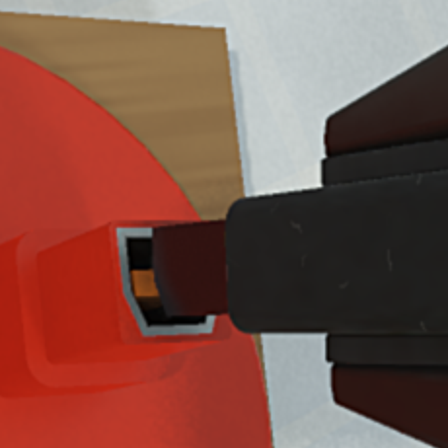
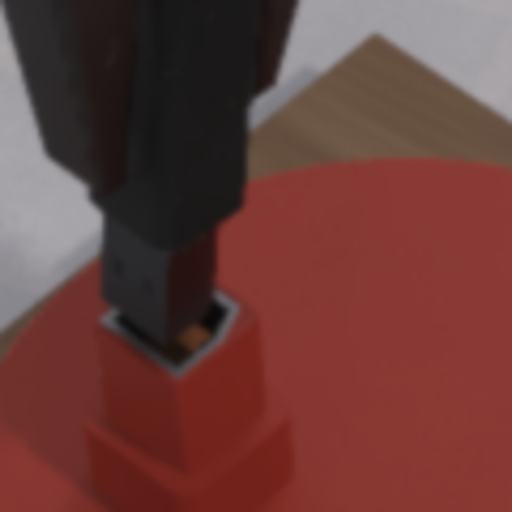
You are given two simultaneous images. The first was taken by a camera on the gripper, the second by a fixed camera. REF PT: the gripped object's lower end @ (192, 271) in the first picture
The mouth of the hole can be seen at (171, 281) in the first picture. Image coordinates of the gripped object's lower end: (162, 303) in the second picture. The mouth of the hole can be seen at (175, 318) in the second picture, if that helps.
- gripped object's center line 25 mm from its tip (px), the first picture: (396, 257)
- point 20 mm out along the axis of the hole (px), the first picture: (320, 232)
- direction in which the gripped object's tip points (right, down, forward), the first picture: [-0.49, -0.01, 0.87]
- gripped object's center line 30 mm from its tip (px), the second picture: (172, 42)
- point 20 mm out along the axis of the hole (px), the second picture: (158, 167)
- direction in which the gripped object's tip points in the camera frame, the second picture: [-0.11, 0.80, 0.59]
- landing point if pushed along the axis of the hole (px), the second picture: (164, 316)
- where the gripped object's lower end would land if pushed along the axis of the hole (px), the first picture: (180, 275)
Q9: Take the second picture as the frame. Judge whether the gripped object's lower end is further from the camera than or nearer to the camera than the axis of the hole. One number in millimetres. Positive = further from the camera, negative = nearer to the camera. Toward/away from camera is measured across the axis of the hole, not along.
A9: 0.4
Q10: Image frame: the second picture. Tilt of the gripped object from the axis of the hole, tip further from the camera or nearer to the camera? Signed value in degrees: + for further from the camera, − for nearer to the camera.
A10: -5
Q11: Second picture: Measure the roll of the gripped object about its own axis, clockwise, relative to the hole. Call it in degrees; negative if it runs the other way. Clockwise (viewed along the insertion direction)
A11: 0
